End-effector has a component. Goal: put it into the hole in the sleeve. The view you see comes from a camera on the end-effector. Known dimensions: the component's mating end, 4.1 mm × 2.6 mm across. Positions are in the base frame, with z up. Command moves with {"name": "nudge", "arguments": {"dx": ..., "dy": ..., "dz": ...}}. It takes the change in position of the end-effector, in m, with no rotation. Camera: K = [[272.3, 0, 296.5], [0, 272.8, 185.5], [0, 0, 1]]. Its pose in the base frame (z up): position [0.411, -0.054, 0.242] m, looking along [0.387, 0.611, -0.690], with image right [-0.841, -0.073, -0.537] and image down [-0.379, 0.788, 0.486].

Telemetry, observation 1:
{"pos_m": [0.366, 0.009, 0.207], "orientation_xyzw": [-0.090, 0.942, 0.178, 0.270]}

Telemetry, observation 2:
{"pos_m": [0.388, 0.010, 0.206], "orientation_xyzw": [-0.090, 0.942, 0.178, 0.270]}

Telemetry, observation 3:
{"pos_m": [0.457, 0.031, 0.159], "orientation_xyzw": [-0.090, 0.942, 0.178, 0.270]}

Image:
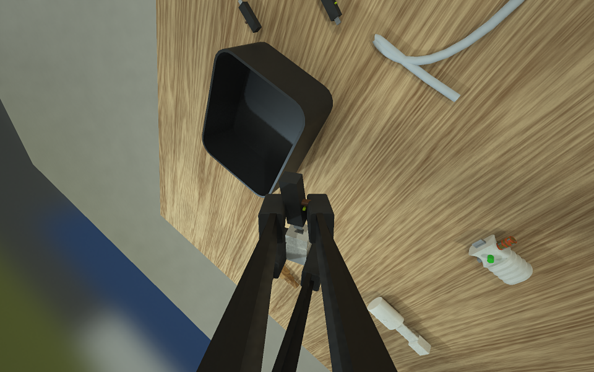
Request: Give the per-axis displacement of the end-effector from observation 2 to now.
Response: [0.069, 0.021, -0.047]

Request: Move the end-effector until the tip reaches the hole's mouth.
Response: {"name": "nudge", "arguments": {"dx": 0.000, "dy": 0.004, "dz": -0.002}}
